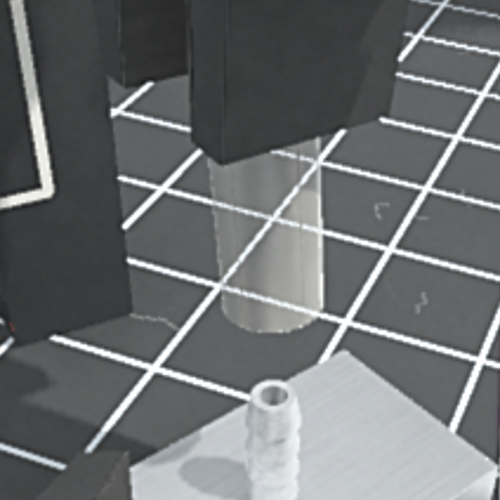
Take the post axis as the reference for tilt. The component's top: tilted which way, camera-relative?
Away from the camera.

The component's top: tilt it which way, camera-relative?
Toward the camera.

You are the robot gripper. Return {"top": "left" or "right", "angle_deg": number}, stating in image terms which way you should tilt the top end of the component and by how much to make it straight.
{"top": "right", "angle_deg": 3.7}

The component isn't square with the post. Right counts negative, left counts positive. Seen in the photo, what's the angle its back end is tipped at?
3.7°

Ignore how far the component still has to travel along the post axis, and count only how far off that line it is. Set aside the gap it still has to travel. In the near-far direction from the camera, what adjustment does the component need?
Move it nearer the camera.
